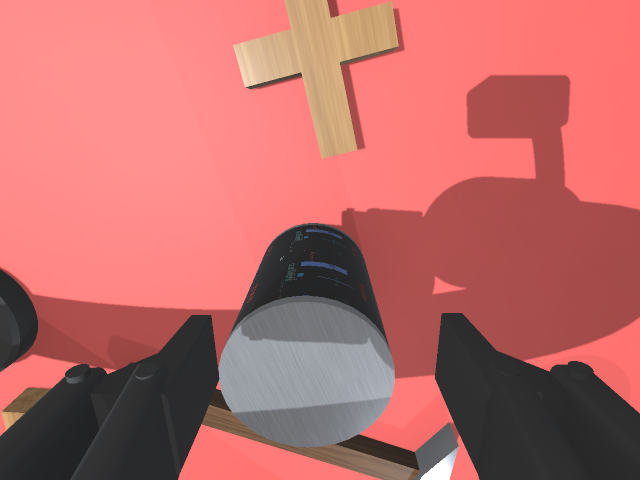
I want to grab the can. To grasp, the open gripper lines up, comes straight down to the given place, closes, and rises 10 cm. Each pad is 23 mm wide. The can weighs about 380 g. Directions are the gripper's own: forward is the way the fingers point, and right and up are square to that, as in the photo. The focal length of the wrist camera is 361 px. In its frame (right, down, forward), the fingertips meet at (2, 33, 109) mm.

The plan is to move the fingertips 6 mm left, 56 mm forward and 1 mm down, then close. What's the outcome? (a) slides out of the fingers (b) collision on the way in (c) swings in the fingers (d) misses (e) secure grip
a

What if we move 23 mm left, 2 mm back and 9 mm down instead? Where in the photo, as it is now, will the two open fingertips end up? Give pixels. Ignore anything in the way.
(142, 377) and (362, 376)

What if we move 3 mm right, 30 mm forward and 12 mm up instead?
(242, 271) and (423, 269)
